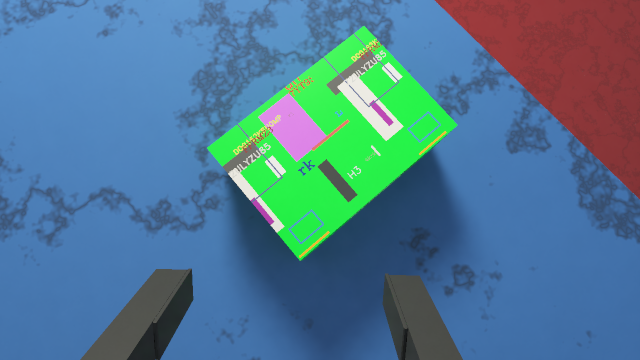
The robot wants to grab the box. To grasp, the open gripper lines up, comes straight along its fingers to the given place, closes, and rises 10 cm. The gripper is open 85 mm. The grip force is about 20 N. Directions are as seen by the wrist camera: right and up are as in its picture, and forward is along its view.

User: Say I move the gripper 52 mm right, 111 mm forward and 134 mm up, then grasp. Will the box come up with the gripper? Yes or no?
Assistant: No

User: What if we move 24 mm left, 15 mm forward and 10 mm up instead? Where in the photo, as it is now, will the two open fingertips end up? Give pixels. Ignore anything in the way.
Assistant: (153, 254) and (330, 259)

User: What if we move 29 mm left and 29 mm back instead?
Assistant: (90, 303) and (317, 309)

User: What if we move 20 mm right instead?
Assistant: (237, 284) and (427, 288)

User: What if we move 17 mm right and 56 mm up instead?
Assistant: (231, 158) and (421, 164)
